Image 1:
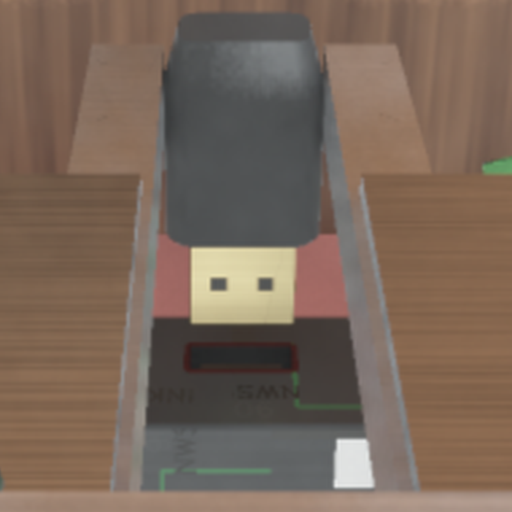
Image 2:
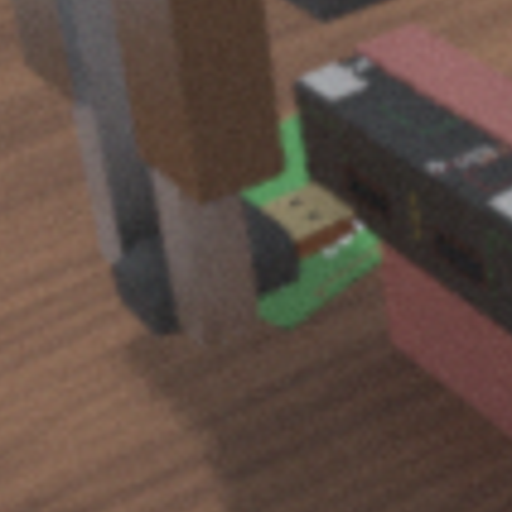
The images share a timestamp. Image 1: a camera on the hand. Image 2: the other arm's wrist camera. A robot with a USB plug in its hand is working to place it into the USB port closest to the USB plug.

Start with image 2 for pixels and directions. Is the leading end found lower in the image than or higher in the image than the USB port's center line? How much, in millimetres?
0 mm
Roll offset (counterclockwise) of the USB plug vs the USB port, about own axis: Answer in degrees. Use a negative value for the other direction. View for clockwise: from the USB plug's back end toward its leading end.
0
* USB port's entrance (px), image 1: [241, 357]
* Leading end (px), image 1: [241, 314]
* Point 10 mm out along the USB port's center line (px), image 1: [241, 287]
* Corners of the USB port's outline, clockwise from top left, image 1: [190, 345], [291, 345], [293, 369], [189, 369]
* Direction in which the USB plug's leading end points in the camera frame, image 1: [0.00, 0.91, 0.42]
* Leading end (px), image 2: [335, 207]
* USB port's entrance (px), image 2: [367, 193]
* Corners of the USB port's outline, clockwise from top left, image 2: [345, 166], [387, 195], [390, 220], [348, 190]
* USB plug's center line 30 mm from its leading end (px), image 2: [172, 283]
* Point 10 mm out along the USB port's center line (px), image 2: [316, 216]
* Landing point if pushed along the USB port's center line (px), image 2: [367, 192]
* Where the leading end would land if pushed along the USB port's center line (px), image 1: [241, 357]
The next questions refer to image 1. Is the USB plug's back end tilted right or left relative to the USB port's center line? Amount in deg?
0 degrees
